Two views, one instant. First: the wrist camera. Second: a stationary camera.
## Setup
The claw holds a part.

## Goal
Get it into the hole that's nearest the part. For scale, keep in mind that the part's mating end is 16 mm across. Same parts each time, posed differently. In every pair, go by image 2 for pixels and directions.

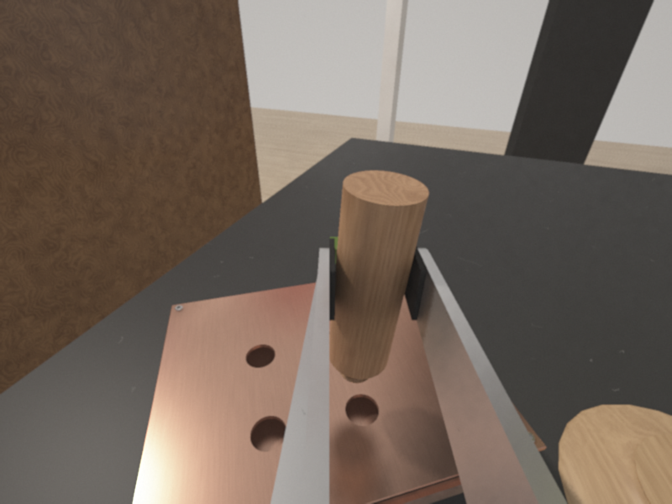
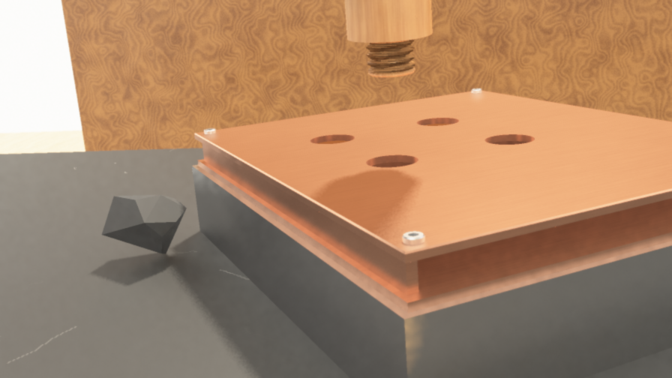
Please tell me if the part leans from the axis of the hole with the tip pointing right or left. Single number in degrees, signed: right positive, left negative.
0

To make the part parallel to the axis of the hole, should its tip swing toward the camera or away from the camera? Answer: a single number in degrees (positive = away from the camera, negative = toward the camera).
-3
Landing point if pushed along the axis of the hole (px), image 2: (396, 157)
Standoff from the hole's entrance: 28 mm

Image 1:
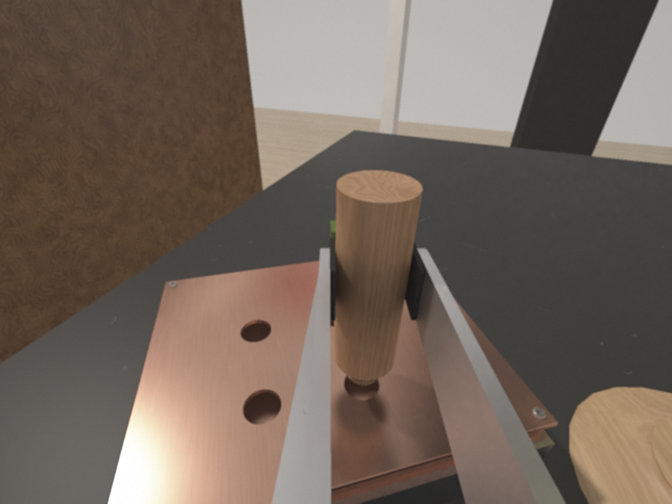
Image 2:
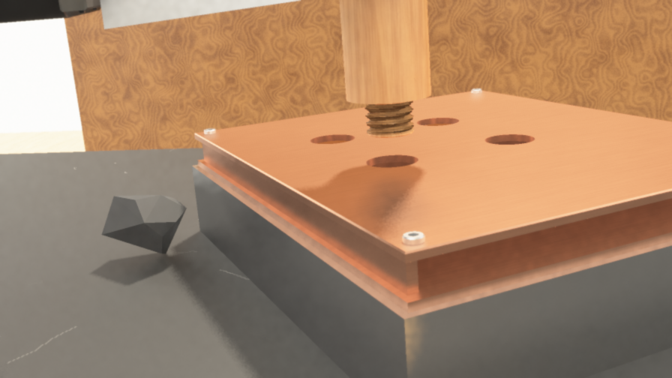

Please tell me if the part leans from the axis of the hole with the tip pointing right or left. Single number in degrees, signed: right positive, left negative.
0

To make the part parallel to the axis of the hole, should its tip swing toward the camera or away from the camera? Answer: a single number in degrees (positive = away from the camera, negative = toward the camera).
0
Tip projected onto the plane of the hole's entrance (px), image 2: (392, 161)
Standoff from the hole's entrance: 9 mm

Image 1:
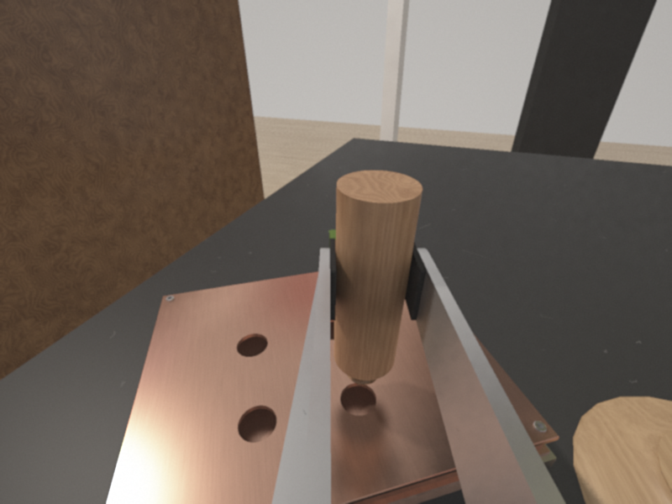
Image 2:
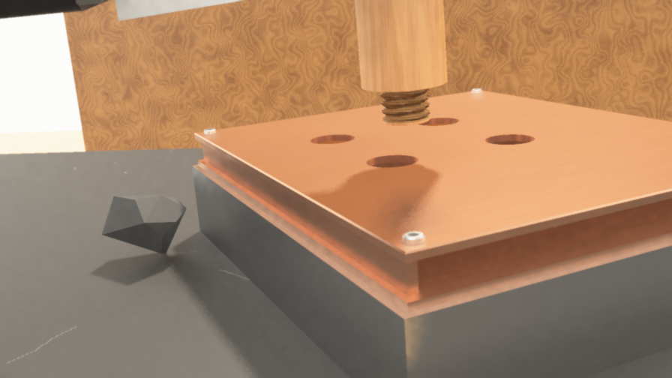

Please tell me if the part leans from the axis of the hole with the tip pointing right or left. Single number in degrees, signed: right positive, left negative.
1

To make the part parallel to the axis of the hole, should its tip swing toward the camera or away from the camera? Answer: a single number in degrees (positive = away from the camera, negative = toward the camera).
-1
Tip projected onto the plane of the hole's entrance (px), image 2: (408, 160)
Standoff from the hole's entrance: 13 mm

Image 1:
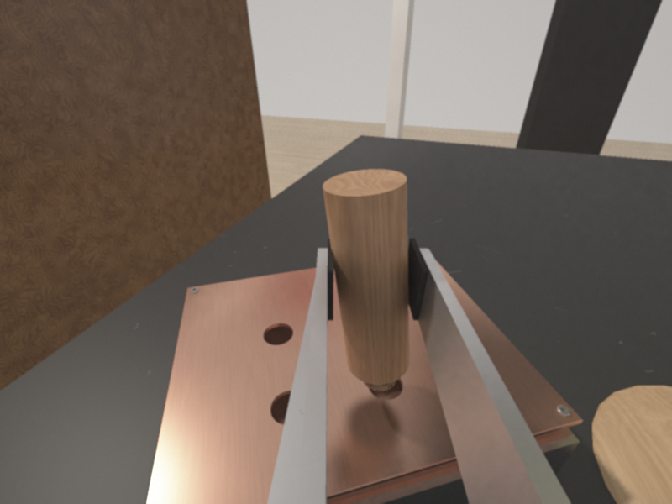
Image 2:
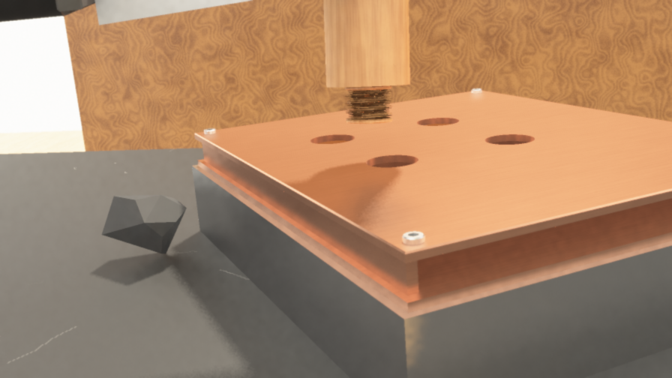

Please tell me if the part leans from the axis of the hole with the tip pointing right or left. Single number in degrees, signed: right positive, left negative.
-2

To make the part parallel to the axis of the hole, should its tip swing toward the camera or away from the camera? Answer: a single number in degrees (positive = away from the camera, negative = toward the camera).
7
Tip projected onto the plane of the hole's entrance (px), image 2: (371, 160)
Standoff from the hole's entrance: 13 mm
